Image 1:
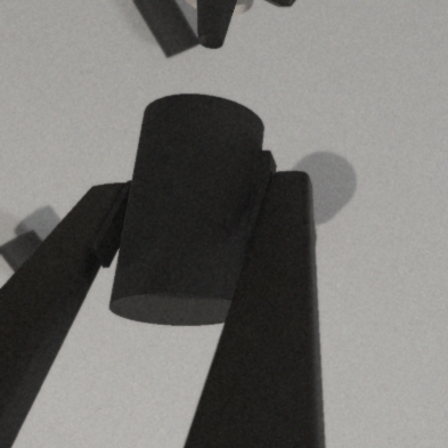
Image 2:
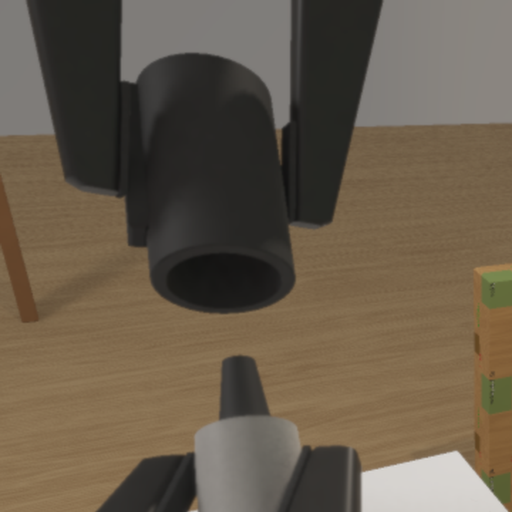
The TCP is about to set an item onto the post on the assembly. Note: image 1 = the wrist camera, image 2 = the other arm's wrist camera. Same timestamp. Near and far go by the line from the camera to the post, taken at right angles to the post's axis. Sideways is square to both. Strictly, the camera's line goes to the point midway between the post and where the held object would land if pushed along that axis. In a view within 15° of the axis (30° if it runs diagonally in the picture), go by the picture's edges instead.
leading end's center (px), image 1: (206, 121)
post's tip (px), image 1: (210, 42)
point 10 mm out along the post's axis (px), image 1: (203, 89)
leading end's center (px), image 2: (225, 282)
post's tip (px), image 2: (238, 361)
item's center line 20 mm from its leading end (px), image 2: (213, 167)
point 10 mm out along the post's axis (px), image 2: (231, 297)
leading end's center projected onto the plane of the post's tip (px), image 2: (235, 372)
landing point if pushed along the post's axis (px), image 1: (215, 53)
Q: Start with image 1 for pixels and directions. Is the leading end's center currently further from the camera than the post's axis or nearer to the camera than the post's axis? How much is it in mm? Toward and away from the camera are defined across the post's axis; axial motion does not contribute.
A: 3.1 mm further
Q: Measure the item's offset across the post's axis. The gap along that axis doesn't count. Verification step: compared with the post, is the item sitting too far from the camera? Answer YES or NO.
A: YES
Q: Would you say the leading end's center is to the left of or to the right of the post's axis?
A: right
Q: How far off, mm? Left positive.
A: -1.0 mm
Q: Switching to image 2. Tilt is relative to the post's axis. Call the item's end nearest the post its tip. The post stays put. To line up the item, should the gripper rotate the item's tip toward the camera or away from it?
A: Rotate the tip 1.8° away from the camera.
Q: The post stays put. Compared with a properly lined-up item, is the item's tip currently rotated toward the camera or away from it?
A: The tip is rotated 1.8° toward the camera.
